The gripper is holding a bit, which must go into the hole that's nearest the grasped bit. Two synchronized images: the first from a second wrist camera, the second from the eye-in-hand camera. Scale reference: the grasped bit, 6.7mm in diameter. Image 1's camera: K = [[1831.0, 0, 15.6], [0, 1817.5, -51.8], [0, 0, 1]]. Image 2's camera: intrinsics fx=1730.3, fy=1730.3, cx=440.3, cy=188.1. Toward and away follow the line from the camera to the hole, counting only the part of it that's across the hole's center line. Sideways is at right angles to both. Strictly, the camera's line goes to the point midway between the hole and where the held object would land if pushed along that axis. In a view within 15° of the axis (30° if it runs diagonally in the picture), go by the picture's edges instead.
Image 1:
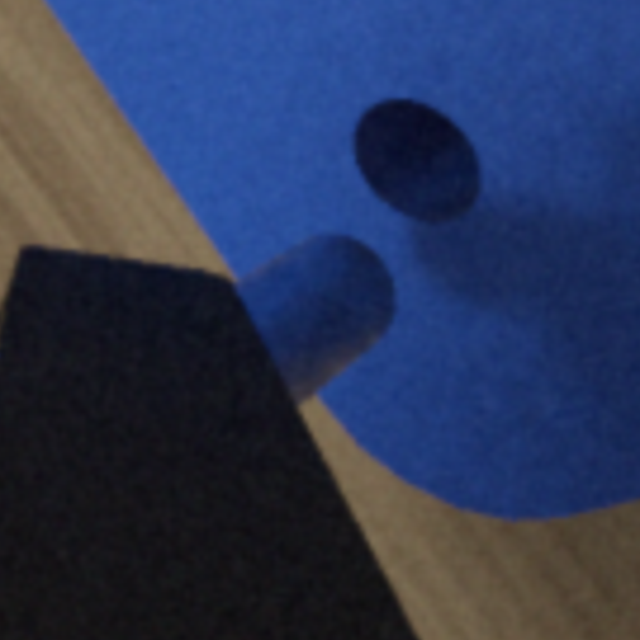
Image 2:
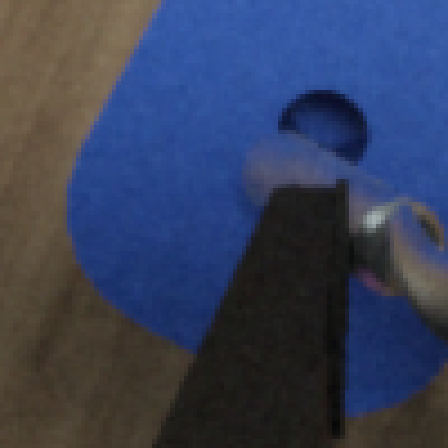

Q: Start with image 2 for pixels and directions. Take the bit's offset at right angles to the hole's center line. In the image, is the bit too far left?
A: Yes
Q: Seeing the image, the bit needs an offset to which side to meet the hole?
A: The right
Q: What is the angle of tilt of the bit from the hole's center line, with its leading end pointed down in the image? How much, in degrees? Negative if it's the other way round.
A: 0
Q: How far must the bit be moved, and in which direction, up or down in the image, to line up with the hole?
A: 1.2 mm up
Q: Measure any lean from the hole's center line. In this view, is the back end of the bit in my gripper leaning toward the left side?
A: No
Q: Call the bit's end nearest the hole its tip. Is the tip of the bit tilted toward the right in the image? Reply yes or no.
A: no
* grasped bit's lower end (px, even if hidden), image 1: (340, 290)
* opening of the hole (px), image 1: (415, 161)
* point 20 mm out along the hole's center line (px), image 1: (233, 347)
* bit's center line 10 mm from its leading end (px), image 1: (274, 337)
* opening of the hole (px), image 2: (322, 134)
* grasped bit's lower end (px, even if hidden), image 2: (279, 170)
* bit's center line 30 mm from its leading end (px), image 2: (414, 257)
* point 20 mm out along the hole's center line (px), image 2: (307, 183)
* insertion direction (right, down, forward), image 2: [-0.01, -0.21, 0.98]
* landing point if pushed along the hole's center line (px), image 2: (288, 148)
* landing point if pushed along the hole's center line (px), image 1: (416, 209)
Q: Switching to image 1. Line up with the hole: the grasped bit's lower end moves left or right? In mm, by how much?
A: left, 1.9 mm
